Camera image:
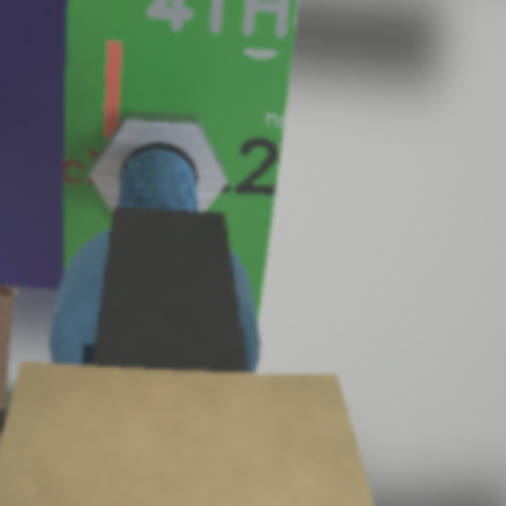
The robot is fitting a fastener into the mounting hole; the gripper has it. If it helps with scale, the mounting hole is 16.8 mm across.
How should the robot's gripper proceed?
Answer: It's lined up and straight, so guide it straight in.

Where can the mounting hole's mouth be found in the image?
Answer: (158, 178)

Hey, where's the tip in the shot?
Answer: (158, 183)

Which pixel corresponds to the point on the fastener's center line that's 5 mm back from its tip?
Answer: (158, 193)

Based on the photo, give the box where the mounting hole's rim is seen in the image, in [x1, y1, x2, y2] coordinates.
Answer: [119, 142, 198, 213]

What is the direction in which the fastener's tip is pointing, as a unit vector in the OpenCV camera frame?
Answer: [0.00, -0.36, 0.93]

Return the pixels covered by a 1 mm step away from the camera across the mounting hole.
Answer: 4.3

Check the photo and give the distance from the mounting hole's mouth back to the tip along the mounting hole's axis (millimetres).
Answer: 2

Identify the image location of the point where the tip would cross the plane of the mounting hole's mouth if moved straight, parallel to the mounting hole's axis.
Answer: (158, 178)
